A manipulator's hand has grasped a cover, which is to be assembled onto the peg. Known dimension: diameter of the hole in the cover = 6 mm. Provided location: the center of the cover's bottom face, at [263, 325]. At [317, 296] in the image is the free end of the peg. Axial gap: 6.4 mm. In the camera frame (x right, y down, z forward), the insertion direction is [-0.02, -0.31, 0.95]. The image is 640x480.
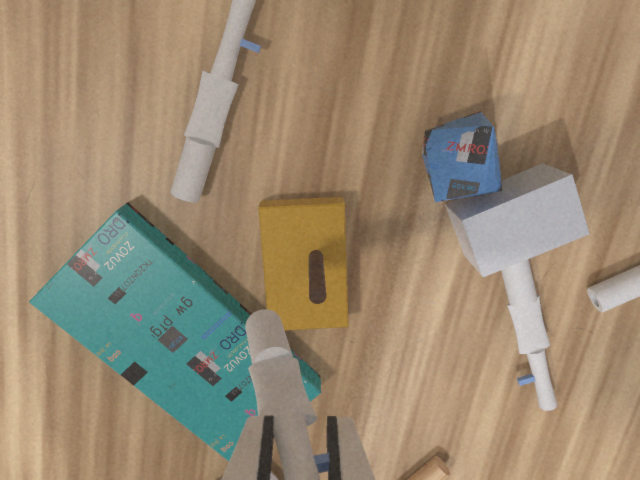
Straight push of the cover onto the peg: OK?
Not yet. Swing the cover's back end 11.5° left, pivoting on its leading end. Move the cover 1.6 cm right and 0.8 cm towards the camera. Then push it straight on.

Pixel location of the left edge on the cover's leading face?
[245, 325]

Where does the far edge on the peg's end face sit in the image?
[317, 304]

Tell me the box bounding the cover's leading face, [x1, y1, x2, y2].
[245, 308, 281, 341]

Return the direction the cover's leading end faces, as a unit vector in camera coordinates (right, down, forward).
[-0.22, -0.33, 0.92]

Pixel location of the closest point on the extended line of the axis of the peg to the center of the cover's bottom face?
[318, 304]

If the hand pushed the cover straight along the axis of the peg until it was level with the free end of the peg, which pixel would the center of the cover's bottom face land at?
[265, 315]
